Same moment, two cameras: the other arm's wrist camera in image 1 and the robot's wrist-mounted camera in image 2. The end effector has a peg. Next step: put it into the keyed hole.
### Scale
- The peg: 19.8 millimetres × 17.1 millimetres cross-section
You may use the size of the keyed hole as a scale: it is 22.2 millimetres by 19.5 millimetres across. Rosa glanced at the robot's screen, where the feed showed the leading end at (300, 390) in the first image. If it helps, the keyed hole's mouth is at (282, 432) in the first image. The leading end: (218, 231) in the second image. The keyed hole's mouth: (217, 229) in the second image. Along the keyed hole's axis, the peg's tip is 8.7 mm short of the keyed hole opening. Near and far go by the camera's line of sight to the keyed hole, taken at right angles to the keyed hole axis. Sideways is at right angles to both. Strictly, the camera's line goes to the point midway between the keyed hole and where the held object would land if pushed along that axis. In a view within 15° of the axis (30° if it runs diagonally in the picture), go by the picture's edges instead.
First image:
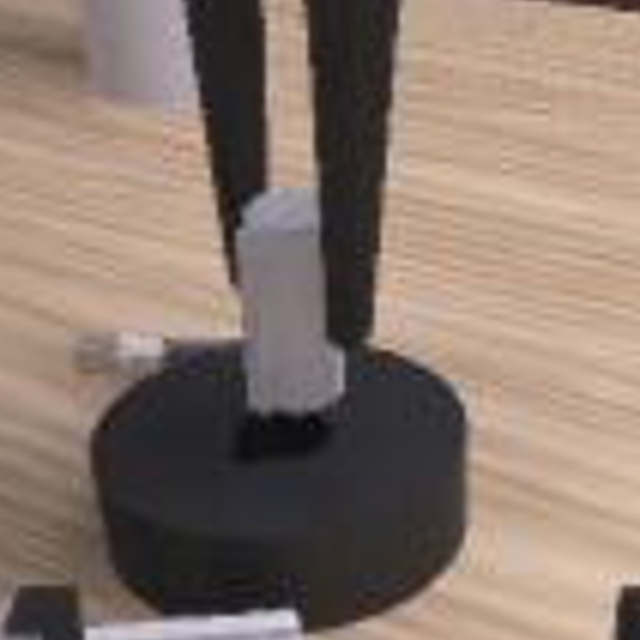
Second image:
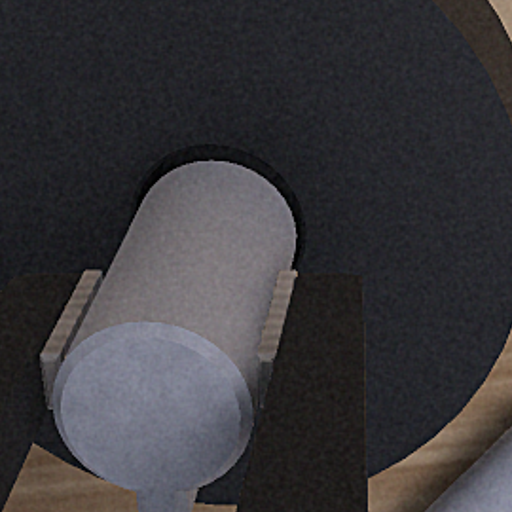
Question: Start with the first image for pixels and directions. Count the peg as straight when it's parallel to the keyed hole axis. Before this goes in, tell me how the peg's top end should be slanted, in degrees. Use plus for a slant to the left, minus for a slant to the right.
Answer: +2°
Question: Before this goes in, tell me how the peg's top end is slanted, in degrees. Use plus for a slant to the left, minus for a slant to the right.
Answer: -2°
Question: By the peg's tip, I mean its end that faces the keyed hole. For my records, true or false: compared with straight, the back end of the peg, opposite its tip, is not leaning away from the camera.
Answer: True
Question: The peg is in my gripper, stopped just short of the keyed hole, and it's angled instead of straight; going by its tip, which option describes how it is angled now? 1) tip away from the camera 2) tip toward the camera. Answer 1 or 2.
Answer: 1
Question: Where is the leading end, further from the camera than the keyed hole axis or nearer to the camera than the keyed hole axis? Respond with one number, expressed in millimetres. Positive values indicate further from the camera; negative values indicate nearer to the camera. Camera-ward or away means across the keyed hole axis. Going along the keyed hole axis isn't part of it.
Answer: 0.4
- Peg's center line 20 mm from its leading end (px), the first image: (295, 300)
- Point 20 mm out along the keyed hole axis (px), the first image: (274, 341)
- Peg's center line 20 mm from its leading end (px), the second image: (187, 316)
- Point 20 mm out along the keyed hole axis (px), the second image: (171, 303)
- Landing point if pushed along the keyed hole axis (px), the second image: (236, 202)
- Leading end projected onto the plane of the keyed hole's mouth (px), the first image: (303, 429)
